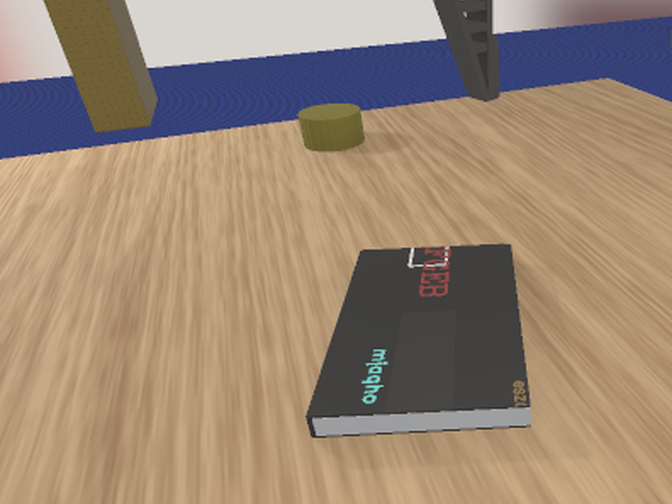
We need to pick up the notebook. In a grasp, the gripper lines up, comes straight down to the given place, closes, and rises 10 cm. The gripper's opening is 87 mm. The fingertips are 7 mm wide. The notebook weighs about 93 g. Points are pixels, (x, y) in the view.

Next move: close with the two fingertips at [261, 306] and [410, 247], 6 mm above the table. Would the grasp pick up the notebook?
No
